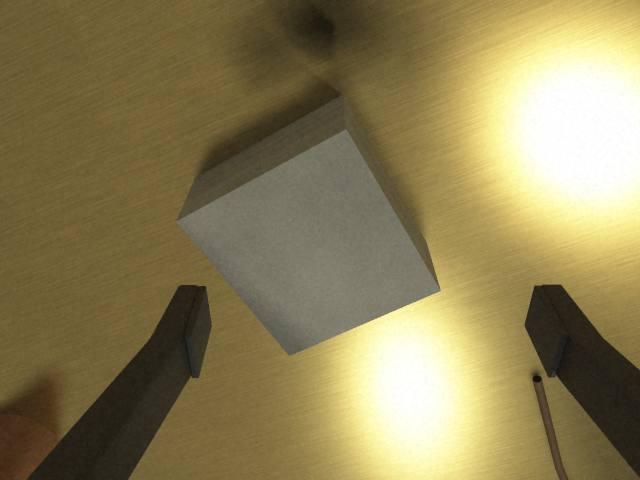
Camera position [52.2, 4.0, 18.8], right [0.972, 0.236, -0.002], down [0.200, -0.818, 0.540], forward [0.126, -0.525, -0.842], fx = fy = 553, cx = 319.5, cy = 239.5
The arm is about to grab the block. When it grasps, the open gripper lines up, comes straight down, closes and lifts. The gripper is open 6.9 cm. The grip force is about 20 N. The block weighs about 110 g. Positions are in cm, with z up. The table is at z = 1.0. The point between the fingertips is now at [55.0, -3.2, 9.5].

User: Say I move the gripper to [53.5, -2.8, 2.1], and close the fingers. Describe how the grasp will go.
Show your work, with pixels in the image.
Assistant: Open fingertips: [203, 143] and [417, 142]
Their height above the table: 1.1 cm
Way in: clear.
The fingers overlap it by 1.9 cm from their tips.
They meet a corner or a slope.
That's too steep for friction to hold.
Answer: It slips out as the fingers close.
